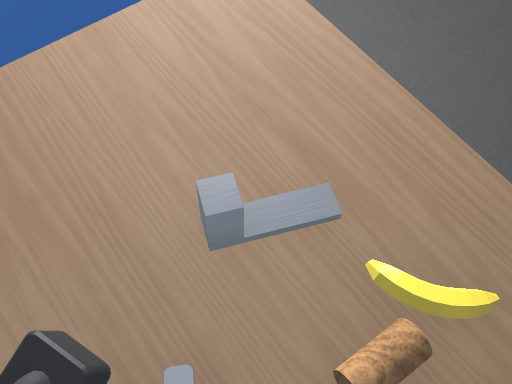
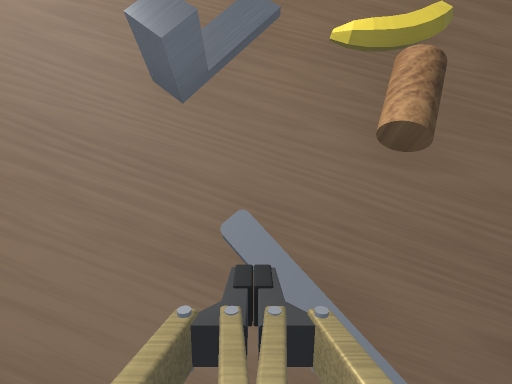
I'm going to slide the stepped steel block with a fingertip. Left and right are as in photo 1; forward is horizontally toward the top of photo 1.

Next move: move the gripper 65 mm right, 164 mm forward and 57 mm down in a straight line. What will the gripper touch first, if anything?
The stepped steel block
